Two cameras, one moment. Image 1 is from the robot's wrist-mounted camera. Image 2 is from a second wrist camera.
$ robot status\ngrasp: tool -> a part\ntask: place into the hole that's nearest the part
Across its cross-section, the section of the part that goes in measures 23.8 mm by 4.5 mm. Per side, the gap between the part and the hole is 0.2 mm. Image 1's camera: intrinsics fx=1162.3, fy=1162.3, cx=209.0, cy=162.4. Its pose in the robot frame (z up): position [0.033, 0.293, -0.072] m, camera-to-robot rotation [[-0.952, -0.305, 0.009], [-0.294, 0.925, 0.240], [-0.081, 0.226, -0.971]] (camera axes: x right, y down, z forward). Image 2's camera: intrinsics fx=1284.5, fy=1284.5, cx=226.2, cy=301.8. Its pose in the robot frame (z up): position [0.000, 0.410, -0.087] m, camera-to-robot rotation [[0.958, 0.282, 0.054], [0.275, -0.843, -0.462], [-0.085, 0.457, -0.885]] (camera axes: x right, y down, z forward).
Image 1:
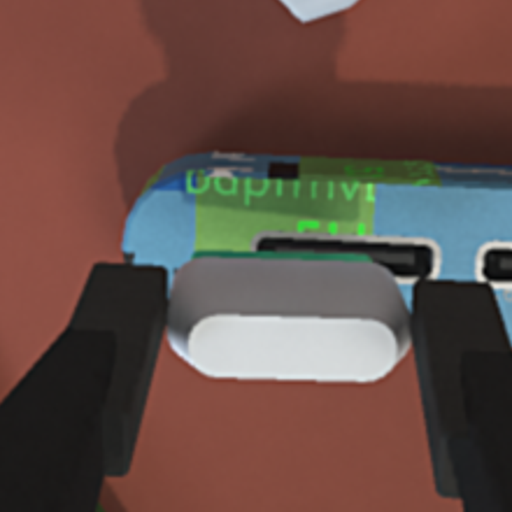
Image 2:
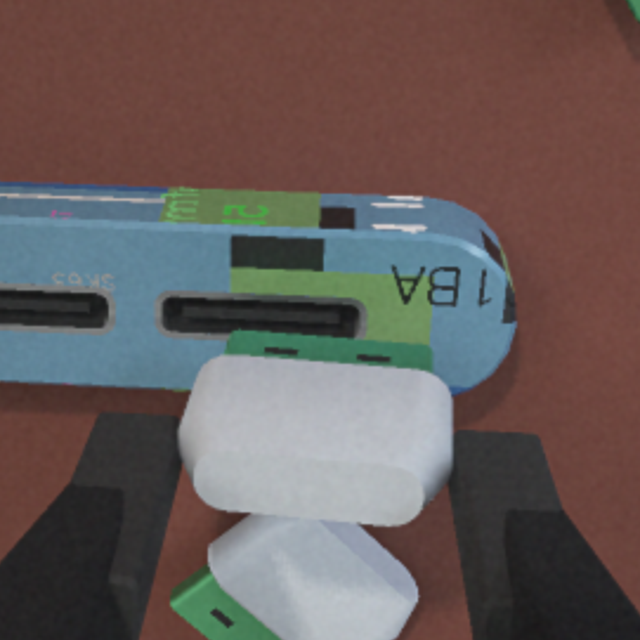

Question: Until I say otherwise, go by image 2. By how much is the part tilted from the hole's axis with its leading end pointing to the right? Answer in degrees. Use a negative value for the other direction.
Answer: 4
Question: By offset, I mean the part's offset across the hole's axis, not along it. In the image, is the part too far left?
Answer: No
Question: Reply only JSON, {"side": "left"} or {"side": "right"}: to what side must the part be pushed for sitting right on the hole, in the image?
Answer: {"side": "left"}
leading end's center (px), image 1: (280, 267)
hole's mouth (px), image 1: (344, 257)
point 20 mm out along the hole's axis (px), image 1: (349, 308)
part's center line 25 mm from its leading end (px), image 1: (291, 340)
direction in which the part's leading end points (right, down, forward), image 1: [0.01, -0.23, 0.97]
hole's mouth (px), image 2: (260, 318)
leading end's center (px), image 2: (329, 352)
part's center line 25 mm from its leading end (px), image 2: (309, 474)
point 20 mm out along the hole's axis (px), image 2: (248, 404)
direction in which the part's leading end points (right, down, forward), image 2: [0.15, -0.45, 0.88]
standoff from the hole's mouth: 7.1 mm
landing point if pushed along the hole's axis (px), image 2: (330, 324)
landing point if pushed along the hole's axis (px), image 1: (282, 251)
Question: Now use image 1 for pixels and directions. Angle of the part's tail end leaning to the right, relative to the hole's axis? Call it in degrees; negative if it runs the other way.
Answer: 4
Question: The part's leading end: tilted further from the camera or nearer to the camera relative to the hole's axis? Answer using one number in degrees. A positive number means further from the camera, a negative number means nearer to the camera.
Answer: 0
